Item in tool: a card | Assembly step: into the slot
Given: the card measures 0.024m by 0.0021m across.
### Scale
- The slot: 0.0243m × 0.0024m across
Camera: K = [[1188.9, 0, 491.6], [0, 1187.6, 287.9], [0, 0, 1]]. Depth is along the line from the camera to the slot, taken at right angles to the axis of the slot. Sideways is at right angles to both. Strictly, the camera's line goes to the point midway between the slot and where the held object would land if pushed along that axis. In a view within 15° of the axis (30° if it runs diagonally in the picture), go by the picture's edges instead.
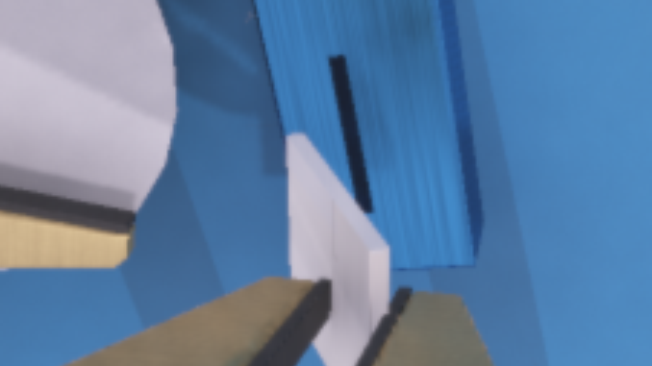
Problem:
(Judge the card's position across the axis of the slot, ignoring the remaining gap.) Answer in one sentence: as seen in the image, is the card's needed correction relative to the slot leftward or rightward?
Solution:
Its needed correction is rightward.

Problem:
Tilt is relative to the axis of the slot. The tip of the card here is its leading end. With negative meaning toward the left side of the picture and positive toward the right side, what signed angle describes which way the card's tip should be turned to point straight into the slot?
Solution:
+25.3°

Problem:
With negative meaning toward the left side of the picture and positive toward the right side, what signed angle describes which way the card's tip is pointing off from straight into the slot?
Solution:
-25.3°

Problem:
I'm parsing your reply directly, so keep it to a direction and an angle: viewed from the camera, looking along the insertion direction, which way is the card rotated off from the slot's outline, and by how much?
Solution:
clockwise 10.2°

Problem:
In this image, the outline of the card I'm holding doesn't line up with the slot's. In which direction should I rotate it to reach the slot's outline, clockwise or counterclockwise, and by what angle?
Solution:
Counterclockwise, 10.2°.

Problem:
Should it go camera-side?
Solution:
Yes.

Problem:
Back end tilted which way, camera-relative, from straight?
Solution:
Toward the camera.

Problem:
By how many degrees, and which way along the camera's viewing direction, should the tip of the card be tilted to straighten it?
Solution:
13.8° toward the camera
